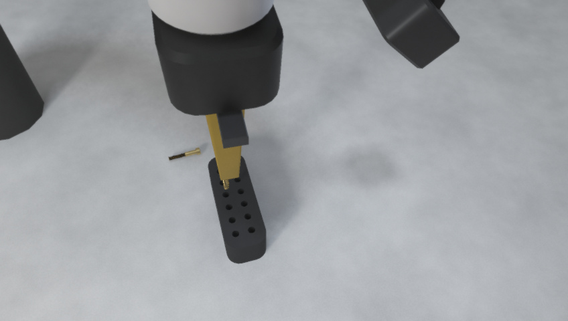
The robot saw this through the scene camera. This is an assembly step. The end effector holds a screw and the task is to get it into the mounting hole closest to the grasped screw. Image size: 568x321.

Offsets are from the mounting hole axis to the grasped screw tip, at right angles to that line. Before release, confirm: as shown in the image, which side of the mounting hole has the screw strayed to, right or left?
Right
